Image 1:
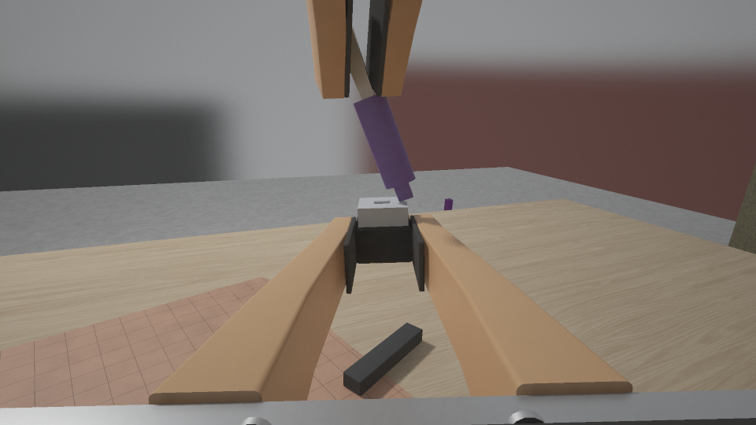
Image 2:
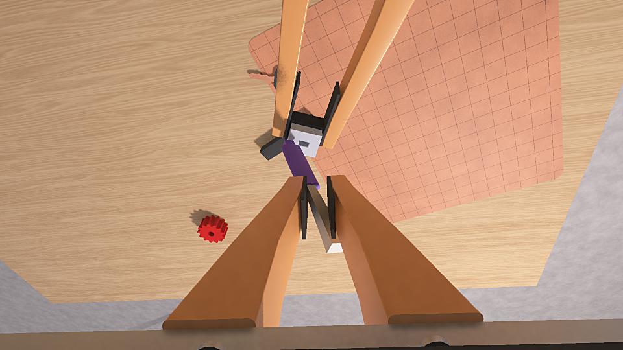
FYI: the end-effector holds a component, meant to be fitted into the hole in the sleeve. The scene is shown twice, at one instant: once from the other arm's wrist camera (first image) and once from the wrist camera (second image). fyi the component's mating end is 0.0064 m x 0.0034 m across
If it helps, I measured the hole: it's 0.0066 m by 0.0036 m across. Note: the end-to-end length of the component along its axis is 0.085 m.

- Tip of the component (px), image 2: (288, 141)
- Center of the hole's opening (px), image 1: (382, 202)
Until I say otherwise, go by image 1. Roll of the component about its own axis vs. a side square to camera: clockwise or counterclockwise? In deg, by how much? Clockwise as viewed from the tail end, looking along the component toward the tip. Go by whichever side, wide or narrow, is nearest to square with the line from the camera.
Can't tell exactly from this view: somewhere between 31 deg clockwise and 1 deg counterclockwise. I'd look again from closer, or from another side.
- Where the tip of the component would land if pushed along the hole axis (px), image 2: (288, 141)
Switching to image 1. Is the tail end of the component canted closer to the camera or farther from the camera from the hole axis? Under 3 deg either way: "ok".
ok
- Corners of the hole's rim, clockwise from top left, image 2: (299, 140), (309, 142), (307, 147), (297, 145)
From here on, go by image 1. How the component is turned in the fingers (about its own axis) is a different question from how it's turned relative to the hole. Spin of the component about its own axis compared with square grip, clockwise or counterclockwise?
Clockwise
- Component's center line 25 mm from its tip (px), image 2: (299, 165)
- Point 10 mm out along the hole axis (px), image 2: (303, 152)
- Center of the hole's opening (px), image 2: (303, 143)
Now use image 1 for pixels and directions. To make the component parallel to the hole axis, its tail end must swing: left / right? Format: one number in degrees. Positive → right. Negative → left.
+19
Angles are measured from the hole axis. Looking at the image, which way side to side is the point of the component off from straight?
Right
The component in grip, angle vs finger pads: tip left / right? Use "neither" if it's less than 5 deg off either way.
Right
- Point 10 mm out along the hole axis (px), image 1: (381, 179)
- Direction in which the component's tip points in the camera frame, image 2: [-0.32, -0.64, 0.70]
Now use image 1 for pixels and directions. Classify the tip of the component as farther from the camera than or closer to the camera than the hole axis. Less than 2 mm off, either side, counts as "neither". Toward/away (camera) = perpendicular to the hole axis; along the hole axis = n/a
neither
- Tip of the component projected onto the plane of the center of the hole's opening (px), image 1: (406, 201)
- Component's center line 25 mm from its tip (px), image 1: (385, 143)
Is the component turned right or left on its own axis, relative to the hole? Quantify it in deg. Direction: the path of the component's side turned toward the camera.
Hard to tell from this view: somewhere between 14 deg left and 14 deg right. A closer look or another angle would help.
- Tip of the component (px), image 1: (406, 198)
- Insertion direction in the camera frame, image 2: [0.00, -0.62, 0.79]
